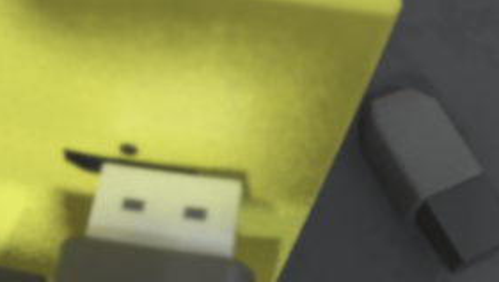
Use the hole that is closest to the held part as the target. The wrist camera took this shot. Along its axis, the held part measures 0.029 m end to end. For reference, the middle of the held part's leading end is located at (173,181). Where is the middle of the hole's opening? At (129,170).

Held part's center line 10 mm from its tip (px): (156,269)
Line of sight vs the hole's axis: 63.7°
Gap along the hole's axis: 2 mm
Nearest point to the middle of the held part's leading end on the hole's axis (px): (126,186)
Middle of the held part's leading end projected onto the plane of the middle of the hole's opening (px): (176,165)
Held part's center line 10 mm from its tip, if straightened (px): (160,269)
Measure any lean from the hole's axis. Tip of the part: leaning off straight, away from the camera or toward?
Toward
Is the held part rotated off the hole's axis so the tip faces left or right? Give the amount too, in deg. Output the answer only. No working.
Right, 2.2°
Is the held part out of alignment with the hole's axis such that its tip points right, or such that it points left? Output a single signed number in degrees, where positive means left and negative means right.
-2.2
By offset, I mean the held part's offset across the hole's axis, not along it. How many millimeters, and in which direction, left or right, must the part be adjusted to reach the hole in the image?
5 mm, left
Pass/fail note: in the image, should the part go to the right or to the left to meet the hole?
To the left
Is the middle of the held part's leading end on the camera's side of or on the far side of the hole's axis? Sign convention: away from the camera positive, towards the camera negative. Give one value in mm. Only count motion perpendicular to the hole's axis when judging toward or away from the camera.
-3
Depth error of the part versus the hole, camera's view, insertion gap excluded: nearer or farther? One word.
nearer
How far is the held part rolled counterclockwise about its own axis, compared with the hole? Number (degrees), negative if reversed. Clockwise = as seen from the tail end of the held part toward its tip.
8.4
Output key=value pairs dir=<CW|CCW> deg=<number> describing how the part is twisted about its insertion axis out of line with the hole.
dir=CCW deg=8.4
